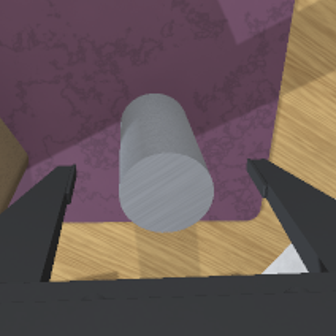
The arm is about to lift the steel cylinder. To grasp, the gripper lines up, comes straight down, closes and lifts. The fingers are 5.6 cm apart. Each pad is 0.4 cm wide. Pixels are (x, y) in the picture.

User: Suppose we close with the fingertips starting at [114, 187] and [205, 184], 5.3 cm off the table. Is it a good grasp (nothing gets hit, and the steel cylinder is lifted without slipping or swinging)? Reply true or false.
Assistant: false
